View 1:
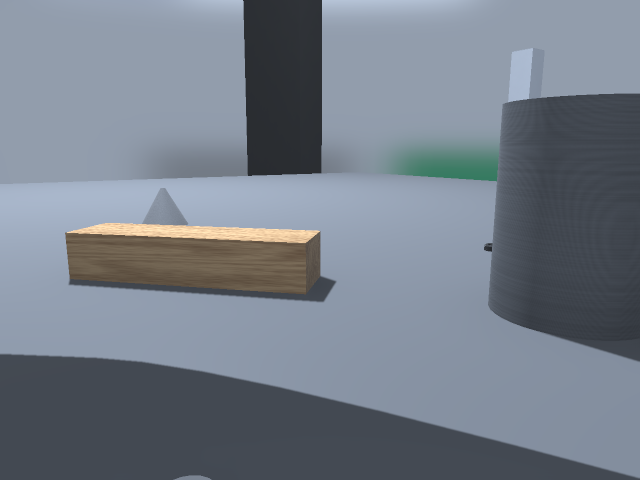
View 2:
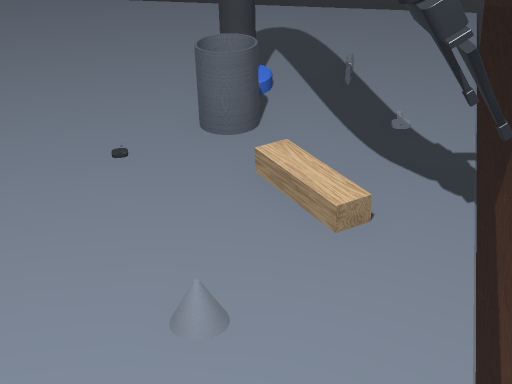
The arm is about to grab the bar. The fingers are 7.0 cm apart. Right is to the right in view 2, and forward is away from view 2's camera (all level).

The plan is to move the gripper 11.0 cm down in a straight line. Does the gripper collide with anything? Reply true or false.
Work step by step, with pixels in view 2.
Path of the gripper's tip: (490, 119) to (477, 224)
Height above the table: 10.4 cm to -0.6 cm
After 10.3 cm, a finger hits the table at (489, 239).
Answer: true
